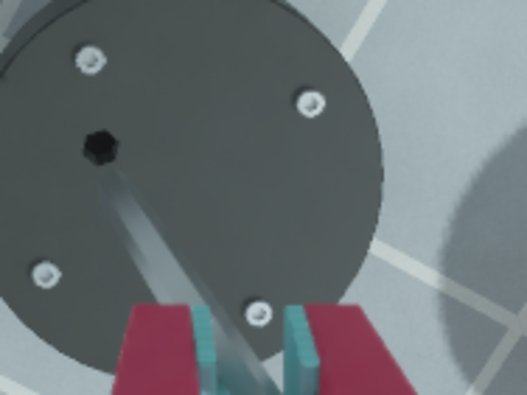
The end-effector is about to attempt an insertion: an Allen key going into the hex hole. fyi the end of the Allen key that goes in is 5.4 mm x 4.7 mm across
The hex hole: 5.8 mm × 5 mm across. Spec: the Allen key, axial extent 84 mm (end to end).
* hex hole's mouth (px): x=100, y=147
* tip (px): x=113, y=187
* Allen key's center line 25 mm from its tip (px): x=150, y=245
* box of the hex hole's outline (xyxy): [82, 129, 119, 165]
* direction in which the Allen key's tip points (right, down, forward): [-0.19, -0.31, 0.93]
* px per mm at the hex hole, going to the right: 6.9
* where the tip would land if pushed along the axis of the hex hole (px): x=105, y=146
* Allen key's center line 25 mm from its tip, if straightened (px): x=125, y=242

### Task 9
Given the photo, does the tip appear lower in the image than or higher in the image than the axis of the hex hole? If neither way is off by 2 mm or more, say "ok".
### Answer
ok

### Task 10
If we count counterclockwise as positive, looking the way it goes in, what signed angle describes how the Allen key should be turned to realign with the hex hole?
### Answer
-12°

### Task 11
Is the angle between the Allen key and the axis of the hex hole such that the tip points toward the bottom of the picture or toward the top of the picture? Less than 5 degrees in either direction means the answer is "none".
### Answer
none

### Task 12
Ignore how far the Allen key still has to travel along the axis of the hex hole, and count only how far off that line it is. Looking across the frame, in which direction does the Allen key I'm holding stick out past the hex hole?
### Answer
To the right.

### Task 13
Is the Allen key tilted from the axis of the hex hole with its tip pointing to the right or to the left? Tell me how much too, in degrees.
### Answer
7 degrees left
